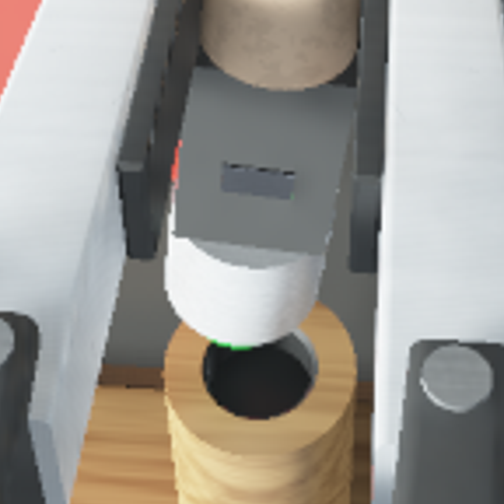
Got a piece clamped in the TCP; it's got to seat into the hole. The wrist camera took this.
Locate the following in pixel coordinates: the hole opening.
(260,366)

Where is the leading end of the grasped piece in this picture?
(238,304)

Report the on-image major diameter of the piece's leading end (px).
98

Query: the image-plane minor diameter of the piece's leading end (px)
84

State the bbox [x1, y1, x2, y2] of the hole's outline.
[207, 320, 312, 414]

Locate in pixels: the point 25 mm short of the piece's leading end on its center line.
(256,179)

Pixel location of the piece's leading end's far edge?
(237,263)

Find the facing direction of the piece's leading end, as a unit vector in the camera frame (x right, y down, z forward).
[-0.12, 0.76, 0.64]

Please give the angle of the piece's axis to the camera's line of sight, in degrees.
34

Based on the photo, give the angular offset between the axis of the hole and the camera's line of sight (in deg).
32

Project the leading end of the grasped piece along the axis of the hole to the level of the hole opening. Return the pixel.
(239,329)

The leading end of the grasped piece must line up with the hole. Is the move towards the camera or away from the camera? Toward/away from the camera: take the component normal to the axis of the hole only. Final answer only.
towards

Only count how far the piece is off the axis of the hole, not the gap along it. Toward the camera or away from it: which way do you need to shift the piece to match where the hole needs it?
Toward

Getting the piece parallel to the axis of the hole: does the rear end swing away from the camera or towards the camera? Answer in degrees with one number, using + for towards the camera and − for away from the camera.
-1

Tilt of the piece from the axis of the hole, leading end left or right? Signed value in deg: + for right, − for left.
-7
